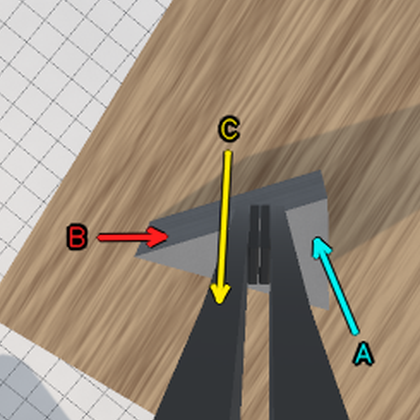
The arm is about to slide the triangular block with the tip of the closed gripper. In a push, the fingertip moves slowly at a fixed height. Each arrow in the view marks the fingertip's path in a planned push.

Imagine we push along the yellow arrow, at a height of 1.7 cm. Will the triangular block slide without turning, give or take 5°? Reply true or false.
false
